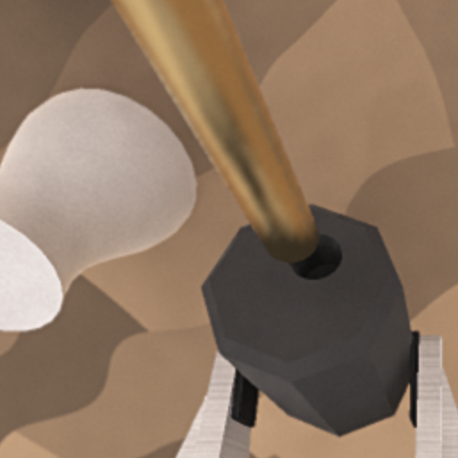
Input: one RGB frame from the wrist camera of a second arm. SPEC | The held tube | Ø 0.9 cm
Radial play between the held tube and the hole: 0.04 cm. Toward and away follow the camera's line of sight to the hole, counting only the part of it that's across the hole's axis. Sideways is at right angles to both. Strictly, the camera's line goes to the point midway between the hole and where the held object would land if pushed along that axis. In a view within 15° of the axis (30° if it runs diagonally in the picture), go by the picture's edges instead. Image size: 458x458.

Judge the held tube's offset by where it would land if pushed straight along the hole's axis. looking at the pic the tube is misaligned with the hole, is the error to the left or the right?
to the left
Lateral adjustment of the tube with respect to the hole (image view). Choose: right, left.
Right
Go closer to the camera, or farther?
Farther.
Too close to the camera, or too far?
Too close.
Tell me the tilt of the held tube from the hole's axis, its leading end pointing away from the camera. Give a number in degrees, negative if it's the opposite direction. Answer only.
2.9
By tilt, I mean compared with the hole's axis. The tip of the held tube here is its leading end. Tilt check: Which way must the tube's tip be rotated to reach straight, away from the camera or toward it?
The tip must be rotated 2.9° toward the camera.
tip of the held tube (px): (291, 238)
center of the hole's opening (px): (315, 256)
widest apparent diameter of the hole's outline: 54 px
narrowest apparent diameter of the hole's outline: 45 px
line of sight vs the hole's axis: 35.6°
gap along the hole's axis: 9.7 mm
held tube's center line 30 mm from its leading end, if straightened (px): (211, 78)
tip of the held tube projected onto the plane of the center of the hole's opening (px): (307, 269)
